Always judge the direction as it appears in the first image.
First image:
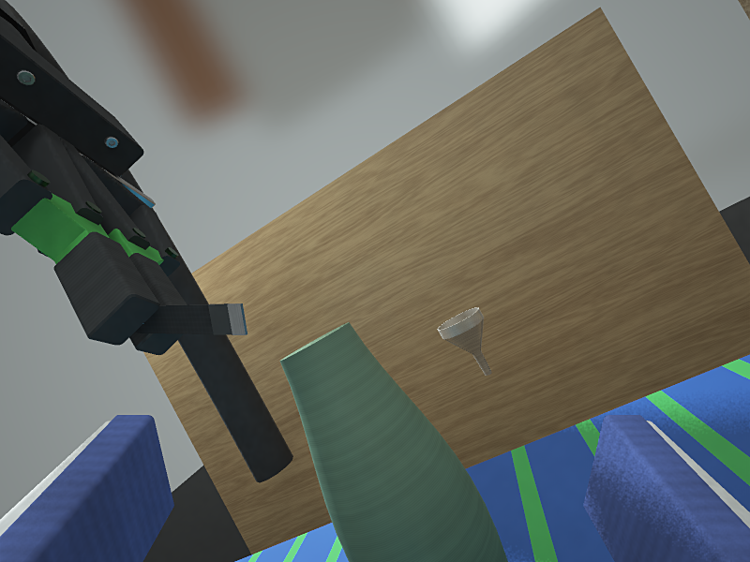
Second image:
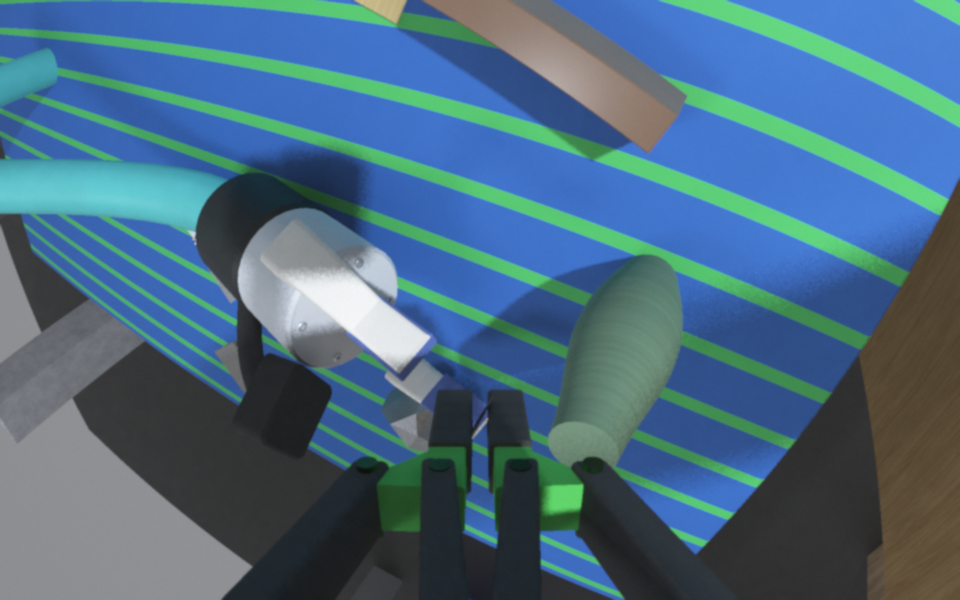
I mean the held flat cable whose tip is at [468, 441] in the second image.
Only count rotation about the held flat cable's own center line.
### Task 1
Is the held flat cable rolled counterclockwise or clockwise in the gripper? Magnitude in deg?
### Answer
Counterclockwise, 31.5°
